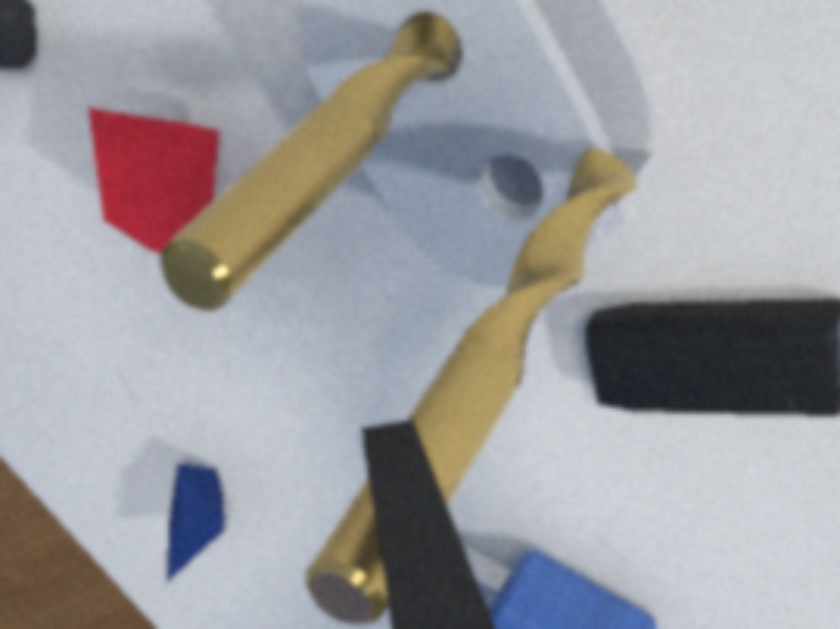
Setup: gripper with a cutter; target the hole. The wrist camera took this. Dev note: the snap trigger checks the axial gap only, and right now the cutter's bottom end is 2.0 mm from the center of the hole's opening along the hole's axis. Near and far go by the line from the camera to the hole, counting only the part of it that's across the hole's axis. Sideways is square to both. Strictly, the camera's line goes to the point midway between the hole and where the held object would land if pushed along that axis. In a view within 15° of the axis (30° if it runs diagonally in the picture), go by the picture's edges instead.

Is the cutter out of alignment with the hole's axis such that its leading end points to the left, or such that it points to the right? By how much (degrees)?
2° left

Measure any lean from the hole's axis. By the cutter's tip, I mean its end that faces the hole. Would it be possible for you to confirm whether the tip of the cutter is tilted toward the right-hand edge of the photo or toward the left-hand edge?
It is tilted toward the left-hand edge.

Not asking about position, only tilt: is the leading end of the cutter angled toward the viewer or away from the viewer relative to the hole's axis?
toward

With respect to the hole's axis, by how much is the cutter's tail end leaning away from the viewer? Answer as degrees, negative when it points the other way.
3

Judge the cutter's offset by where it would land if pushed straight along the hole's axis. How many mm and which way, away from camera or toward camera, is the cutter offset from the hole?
13 mm toward the camera.

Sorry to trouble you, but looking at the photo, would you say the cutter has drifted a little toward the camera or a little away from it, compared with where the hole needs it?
toward

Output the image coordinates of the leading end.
(611, 169)

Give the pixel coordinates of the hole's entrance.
(509, 187)

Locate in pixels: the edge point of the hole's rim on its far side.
(493, 210)

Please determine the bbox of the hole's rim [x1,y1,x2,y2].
[479, 156, 540, 217]

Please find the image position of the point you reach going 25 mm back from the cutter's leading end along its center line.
(545, 273)

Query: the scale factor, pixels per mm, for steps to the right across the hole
7.2

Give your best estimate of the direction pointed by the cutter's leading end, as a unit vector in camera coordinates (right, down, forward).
[0.42, -0.69, 0.59]

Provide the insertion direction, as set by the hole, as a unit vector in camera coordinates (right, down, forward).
[0.43, -0.65, 0.63]

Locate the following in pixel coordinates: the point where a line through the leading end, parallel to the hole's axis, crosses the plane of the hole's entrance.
(616, 162)

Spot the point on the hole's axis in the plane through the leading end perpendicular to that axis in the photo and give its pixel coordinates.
(504, 194)
